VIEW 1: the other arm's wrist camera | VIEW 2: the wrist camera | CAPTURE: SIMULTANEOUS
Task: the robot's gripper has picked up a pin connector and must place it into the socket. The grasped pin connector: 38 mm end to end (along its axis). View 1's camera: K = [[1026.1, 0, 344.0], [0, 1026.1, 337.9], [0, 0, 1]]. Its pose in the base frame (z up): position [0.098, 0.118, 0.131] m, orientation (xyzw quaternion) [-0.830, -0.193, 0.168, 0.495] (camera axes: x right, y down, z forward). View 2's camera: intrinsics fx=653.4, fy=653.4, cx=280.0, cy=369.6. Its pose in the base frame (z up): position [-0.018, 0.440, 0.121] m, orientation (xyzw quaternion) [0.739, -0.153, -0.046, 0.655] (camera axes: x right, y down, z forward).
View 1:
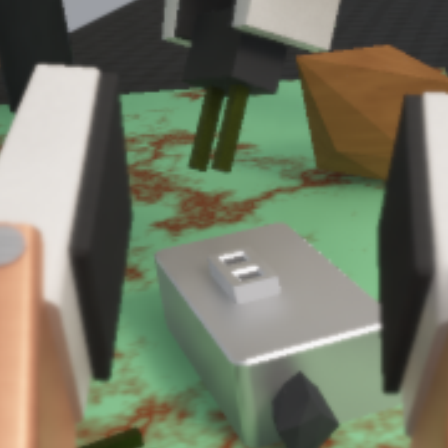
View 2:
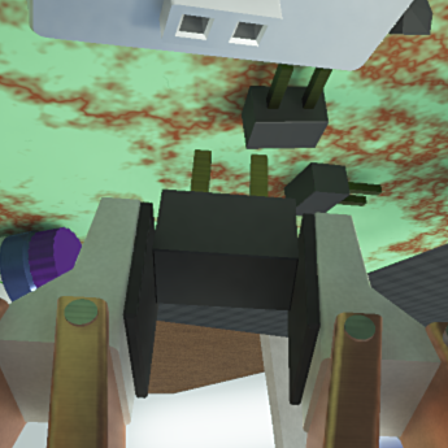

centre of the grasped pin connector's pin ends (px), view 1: (208, 170)
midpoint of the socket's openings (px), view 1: (241, 265)
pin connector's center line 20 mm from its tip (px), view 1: (227, 91)
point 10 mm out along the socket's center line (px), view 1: (236, 230)
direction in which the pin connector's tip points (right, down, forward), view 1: [-0.23, 0.97, 0.02]
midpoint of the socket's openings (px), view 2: (221, 30)
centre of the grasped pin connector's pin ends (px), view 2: (231, 159)
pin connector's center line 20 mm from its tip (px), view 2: (228, 217)
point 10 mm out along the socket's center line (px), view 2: (227, 73)
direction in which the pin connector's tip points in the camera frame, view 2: [-0.02, -0.77, 0.63]
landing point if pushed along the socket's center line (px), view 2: (216, 45)
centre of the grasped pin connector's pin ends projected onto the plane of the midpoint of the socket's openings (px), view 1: (224, 270)
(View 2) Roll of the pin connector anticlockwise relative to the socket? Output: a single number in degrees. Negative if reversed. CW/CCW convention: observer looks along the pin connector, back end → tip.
13
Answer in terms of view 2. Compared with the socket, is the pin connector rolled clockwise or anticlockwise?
anticlockwise
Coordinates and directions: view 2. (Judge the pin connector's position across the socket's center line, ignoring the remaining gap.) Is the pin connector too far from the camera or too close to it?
Too far from the camera, by 5 mm.
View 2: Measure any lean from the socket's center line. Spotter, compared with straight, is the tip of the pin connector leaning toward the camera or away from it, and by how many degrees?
Away from the camera, 31°
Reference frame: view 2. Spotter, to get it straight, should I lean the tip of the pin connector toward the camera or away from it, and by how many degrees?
Toward the camera, 31°
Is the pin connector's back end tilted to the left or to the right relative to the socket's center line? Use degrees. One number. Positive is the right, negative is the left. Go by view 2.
-6
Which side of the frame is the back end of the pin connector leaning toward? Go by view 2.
Left
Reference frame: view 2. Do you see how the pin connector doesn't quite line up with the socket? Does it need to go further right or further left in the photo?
It needs to go further right.
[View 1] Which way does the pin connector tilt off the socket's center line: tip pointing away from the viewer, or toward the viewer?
toward
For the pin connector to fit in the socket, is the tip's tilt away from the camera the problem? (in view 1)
No
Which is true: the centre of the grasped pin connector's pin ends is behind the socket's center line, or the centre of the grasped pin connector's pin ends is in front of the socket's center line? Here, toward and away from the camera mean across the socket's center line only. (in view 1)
in front
